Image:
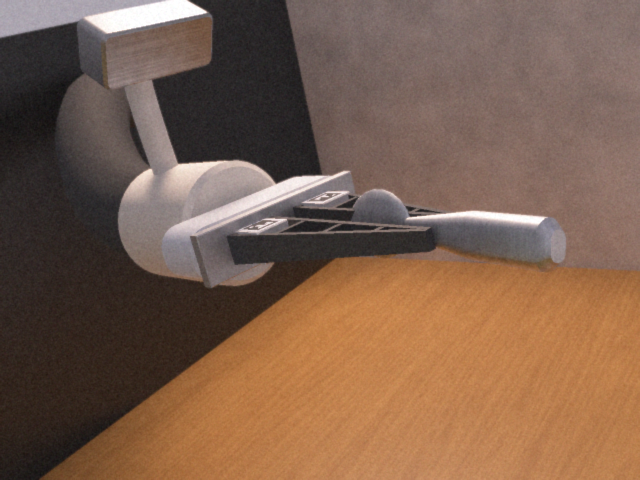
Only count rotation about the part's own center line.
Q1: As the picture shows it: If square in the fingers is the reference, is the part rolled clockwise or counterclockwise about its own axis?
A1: clockwise

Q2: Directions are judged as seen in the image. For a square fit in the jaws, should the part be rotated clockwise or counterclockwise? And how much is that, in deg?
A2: counterclockwise, 15.3°

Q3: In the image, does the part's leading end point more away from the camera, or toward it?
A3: toward

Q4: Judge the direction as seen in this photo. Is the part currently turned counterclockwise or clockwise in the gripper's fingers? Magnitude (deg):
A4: clockwise, 15.3°
